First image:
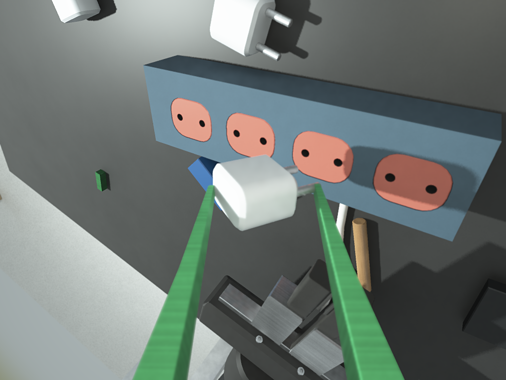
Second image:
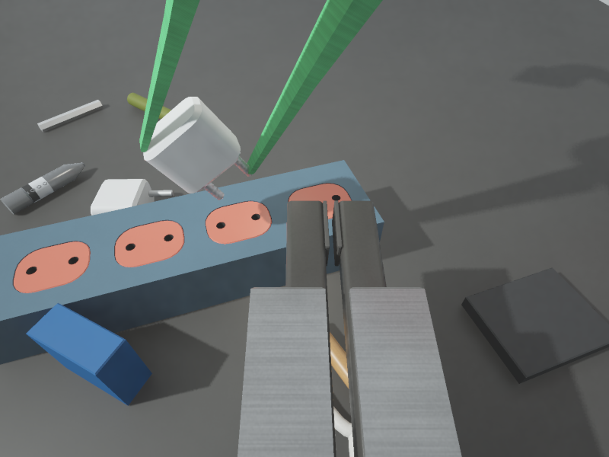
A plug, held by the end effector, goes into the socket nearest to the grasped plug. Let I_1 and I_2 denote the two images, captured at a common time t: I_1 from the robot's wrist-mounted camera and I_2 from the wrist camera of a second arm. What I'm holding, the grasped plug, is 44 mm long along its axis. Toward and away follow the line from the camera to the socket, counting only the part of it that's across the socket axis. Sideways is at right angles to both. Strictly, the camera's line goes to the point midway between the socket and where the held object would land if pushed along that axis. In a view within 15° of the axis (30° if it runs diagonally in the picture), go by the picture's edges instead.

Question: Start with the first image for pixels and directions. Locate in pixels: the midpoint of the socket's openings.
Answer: (321, 157)
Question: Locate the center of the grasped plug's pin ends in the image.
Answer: (307, 177)
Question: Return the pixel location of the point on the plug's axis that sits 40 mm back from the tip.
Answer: (233, 195)
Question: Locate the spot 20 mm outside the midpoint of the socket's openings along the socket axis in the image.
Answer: (306, 174)
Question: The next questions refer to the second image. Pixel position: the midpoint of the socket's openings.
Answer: (238, 221)
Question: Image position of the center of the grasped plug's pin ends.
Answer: (235, 185)
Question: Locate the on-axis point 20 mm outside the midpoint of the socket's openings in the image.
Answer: (233, 193)
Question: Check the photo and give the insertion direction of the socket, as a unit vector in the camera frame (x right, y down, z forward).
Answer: [0.02, 0.67, 0.74]
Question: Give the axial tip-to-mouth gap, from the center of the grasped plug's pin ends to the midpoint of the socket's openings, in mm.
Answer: 23.7 mm
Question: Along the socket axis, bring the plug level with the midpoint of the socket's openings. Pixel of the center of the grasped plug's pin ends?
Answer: (242, 218)
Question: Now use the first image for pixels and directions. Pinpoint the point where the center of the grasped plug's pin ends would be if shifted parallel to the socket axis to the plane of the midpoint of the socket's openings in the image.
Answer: (325, 157)
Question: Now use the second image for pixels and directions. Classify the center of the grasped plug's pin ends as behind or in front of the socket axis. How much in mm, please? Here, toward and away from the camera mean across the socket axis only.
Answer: behind, 1.2 mm
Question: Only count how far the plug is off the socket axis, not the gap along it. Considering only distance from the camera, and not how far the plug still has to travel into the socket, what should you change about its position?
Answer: Move it closer to the camera
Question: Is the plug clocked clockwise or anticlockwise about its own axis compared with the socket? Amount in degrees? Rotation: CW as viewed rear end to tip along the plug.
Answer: anticlockwise, 2°
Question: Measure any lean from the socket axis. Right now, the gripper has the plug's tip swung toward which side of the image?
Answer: Right
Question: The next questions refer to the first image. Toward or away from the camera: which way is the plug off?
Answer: Toward the camera
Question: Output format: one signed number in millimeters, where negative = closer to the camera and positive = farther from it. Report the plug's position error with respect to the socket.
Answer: -2.0
